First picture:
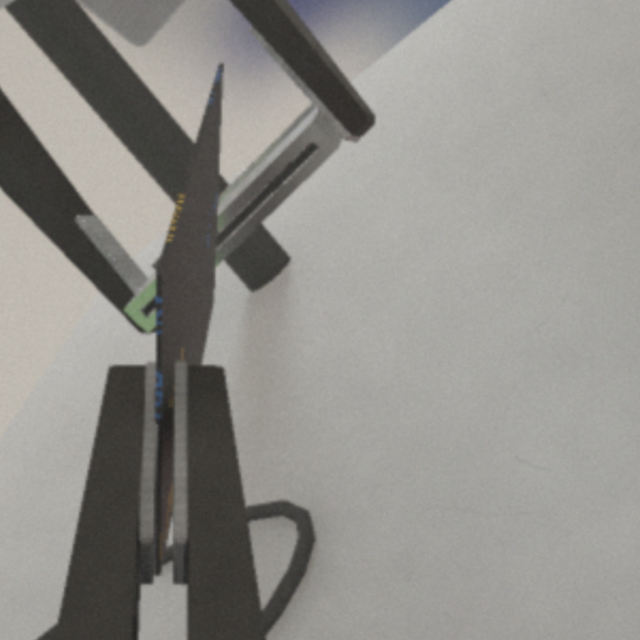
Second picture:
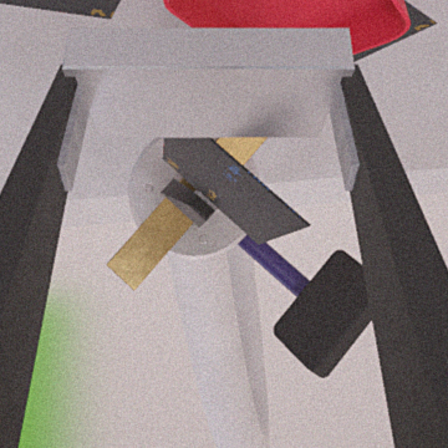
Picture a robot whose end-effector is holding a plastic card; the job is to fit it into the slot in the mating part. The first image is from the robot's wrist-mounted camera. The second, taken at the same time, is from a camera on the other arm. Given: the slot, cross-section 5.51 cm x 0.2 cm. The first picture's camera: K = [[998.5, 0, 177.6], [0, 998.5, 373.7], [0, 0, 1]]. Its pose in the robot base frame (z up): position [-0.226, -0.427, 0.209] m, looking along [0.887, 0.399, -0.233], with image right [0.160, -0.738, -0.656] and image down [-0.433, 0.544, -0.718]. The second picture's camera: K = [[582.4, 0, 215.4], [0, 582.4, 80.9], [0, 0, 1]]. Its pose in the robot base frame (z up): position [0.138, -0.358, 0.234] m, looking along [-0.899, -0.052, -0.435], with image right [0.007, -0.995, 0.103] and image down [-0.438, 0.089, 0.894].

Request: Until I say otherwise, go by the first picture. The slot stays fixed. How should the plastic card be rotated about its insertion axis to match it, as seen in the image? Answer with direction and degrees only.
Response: clockwise 40 degrees
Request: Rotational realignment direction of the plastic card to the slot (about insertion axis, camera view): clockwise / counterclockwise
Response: clockwise
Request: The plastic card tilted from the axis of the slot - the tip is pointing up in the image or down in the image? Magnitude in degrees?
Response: up, 12 deg
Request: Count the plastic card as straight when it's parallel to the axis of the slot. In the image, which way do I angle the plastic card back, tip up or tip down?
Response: Tip down
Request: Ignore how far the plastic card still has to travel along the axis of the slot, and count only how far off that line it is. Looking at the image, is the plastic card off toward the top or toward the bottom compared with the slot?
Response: It's off toward the top of the image.
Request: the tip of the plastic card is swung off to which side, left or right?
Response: left
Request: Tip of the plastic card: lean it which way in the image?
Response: Right
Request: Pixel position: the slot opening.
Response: [225, 233]
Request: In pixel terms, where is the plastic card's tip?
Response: [216, 189]
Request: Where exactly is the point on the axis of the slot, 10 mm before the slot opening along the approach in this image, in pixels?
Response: [217, 245]
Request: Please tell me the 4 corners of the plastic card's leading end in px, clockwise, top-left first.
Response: [219, 69], [223, 69], [214, 295], [210, 294]
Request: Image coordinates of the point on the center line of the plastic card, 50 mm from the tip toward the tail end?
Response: [188, 311]
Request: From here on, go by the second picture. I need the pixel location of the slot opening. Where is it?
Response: [210, 124]
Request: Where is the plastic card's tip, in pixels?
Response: [236, 161]
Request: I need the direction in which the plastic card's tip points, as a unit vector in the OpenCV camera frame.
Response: [0.10, -0.32, -0.94]
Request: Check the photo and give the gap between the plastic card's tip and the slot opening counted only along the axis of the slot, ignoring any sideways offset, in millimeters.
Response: 7.0 mm
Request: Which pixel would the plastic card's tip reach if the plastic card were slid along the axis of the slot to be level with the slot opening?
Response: [237, 151]
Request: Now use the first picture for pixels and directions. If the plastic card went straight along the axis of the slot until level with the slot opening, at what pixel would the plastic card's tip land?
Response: [222, 182]
